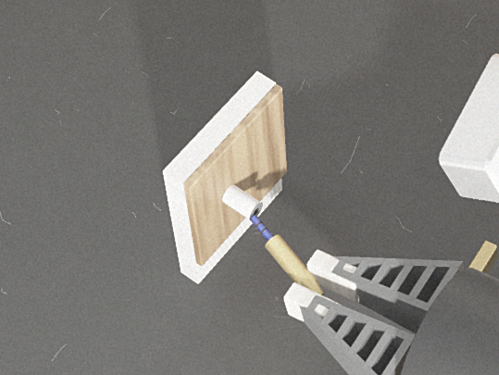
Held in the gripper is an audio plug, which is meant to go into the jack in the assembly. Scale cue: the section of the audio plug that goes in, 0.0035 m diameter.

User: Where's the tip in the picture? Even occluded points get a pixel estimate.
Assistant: [252, 216]
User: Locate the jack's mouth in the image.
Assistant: [256, 211]
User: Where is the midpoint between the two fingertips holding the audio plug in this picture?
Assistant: [302, 281]
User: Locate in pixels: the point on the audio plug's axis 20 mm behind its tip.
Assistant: [280, 251]
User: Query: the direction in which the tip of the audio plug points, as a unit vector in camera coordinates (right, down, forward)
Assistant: [-0.63, -0.70, 0.32]
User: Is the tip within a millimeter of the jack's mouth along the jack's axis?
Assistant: Yes
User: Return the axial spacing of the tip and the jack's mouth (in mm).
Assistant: 0.5 mm
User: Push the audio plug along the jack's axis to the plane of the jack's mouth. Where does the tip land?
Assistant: [251, 216]
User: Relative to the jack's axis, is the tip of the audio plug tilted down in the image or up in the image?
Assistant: Up
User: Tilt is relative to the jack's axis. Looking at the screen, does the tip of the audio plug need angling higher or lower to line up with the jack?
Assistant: Lower
